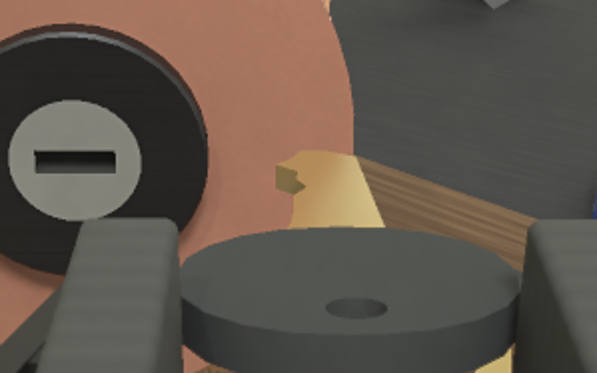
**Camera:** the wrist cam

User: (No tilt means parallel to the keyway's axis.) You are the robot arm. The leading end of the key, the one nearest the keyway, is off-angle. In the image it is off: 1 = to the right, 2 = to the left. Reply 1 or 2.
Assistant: 1
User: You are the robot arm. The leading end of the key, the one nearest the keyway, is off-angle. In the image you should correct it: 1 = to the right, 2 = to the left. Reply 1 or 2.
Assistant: 2
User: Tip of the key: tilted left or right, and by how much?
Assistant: Right by 2°
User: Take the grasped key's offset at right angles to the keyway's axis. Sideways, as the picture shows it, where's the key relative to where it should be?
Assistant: Too far right
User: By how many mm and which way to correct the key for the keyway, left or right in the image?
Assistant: 24.8 mm left
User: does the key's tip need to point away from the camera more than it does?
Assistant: no
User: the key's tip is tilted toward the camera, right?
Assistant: no
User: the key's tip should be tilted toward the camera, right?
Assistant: yes
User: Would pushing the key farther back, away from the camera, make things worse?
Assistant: No
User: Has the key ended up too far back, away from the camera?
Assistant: No
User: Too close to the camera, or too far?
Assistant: Too close.
